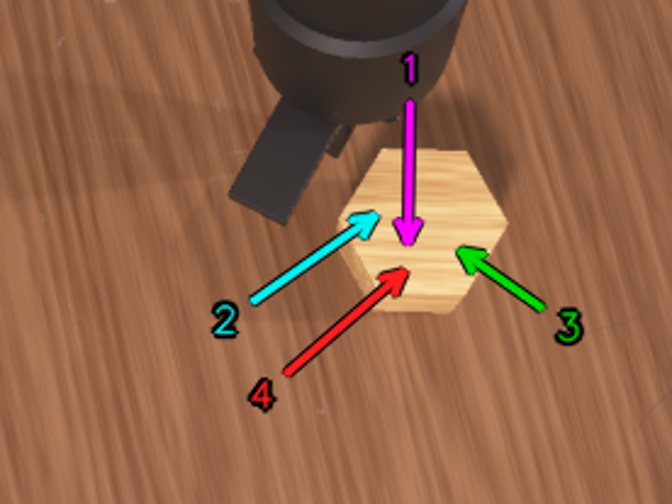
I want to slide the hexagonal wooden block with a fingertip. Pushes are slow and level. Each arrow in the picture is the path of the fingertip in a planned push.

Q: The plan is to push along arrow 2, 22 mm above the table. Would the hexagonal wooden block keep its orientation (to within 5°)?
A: No.
